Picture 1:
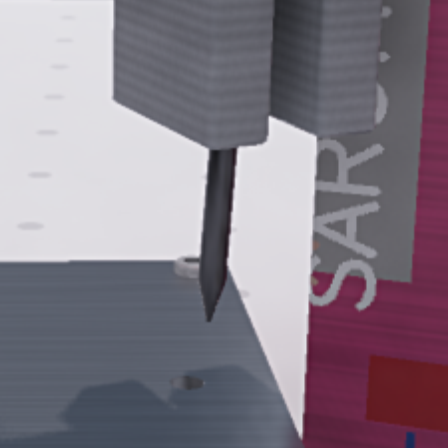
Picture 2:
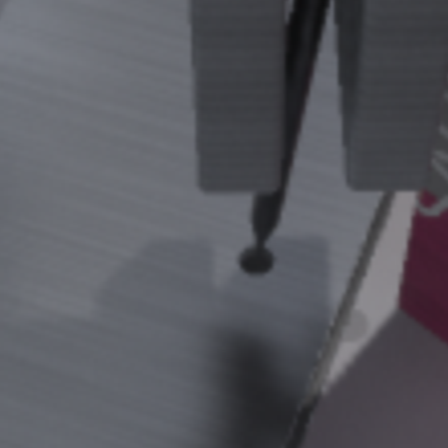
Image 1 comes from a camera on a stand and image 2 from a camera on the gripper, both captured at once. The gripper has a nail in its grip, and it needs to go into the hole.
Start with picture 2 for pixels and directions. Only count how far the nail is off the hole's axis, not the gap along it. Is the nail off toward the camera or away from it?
toward
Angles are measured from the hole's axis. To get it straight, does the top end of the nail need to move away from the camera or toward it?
Toward
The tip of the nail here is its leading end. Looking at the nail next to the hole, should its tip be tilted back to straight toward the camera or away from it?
Its tip should be tilted back away from the camera.
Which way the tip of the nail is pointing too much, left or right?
It points too much to the left.
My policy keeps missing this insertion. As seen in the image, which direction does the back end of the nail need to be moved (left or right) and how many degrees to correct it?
Left, 8 degrees
